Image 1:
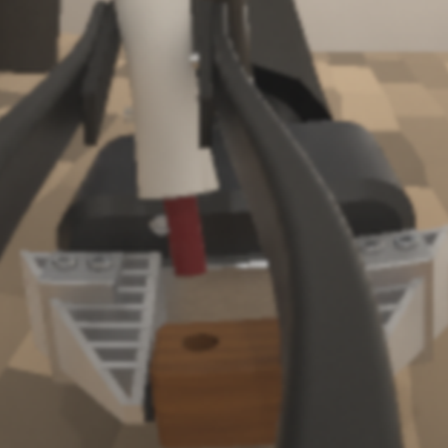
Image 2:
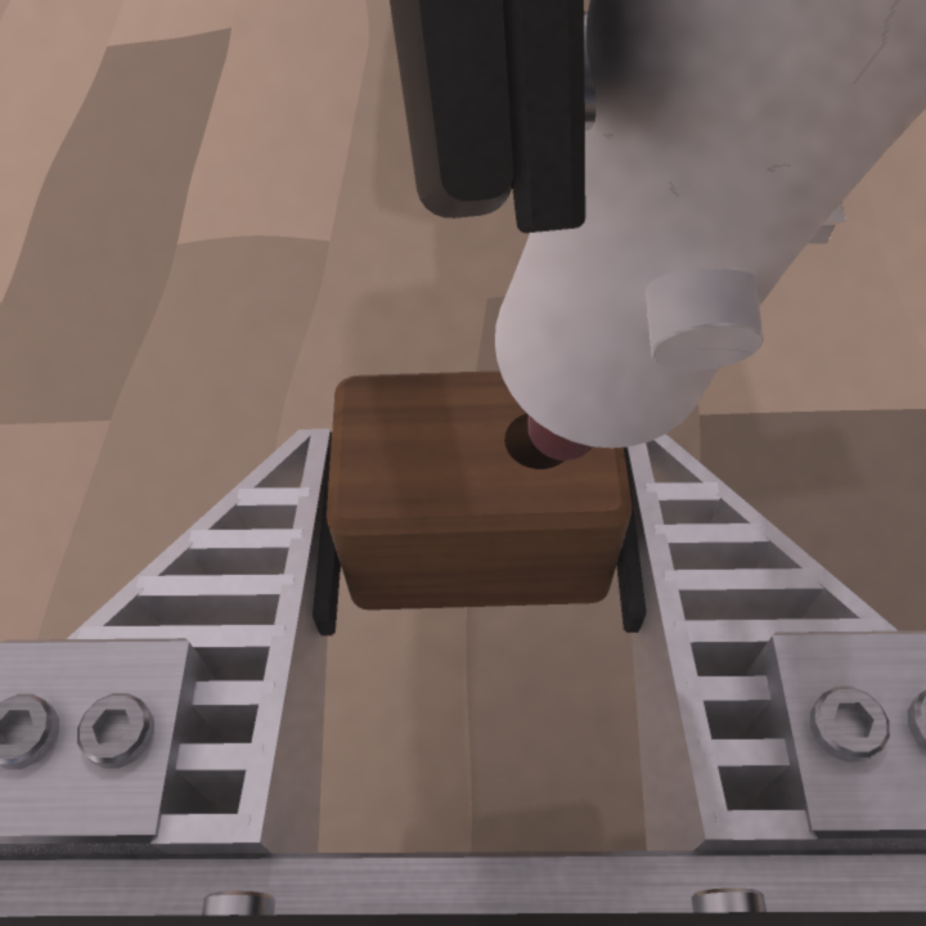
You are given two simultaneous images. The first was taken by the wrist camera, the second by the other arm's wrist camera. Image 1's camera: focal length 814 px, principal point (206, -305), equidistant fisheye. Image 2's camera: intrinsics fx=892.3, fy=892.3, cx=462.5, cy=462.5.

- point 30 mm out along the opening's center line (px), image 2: (560, 218)

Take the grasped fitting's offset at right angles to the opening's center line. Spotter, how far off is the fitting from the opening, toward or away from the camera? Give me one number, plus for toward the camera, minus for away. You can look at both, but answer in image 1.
-7 mm

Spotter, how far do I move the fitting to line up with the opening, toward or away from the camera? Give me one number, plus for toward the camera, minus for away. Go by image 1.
+7 mm
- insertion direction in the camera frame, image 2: [0.02, 0.54, 0.84]
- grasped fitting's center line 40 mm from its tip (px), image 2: (711, 128)
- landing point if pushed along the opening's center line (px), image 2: (553, 497)

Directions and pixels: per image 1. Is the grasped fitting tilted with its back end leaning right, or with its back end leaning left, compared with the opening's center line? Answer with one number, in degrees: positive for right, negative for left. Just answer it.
-3

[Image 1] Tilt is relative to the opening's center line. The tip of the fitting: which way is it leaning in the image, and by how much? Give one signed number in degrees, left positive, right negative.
-3°
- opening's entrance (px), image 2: (539, 439)
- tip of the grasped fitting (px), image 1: (191, 274)
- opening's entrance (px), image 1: (199, 342)

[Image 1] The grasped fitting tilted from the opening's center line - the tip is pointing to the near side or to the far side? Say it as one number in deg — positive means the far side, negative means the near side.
-15

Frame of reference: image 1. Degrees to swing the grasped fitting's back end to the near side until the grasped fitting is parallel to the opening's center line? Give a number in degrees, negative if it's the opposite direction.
15
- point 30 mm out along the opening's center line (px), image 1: (187, 207)
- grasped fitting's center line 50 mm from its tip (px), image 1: (156, 33)

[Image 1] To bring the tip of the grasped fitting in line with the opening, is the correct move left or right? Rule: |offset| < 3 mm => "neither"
neither
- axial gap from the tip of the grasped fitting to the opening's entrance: 12 mm
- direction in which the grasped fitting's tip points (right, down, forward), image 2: [-0.06, 0.30, 0.95]
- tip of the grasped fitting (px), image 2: (562, 427)
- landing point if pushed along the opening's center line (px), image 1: (195, 325)

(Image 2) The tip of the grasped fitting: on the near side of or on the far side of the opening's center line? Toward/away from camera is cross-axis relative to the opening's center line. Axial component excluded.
near side

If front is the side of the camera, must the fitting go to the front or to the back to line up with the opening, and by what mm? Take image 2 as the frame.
To the back, 7 mm.

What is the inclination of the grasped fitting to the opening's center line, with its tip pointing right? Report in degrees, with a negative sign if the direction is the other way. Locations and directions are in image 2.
-7

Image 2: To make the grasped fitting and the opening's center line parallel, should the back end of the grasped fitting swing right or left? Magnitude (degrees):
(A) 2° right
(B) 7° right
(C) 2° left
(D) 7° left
D
